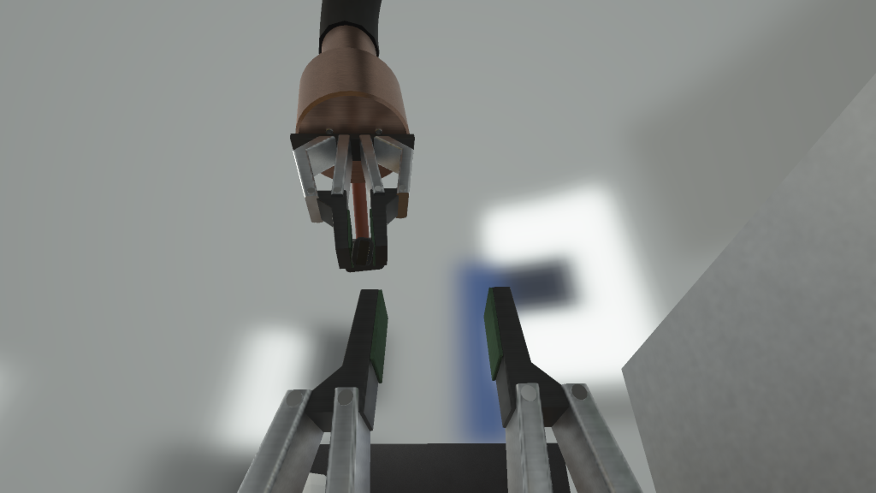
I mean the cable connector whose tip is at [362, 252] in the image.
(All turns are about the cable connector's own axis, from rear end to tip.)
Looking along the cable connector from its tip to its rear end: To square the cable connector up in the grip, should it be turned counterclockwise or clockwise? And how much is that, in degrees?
Counterclockwise, 13.2°
